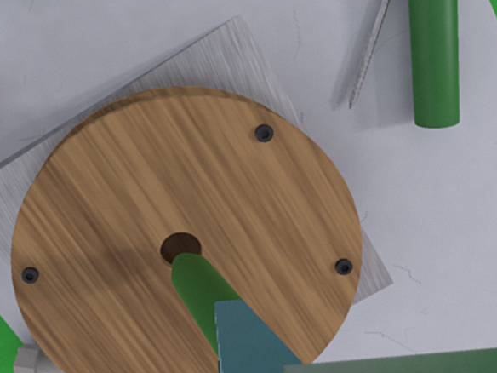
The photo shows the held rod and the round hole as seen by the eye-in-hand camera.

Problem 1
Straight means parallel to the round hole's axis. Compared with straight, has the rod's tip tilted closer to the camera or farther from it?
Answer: Farther from the camera.
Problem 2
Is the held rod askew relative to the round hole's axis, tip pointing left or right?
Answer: left
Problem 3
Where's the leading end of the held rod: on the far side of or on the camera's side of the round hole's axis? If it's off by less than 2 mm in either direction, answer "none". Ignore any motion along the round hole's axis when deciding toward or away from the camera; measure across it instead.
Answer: none
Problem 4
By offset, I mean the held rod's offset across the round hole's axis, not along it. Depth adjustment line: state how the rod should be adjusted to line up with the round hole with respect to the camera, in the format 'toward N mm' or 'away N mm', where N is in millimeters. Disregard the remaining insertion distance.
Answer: away 0.8 mm
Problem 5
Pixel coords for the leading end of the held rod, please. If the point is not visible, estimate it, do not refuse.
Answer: [184, 264]
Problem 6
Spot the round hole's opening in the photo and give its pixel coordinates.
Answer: [181, 251]
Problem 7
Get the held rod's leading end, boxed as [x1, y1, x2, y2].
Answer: [172, 252, 196, 277]
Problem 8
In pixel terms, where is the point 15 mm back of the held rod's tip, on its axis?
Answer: [197, 282]
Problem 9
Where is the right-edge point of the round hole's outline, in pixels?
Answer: [201, 247]
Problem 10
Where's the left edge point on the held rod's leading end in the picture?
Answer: [172, 268]
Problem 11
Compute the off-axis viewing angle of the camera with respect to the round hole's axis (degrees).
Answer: 27.8
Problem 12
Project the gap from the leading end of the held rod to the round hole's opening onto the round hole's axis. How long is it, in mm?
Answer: 11.9 mm
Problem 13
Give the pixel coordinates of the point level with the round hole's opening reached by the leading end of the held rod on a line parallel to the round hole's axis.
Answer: [181, 249]
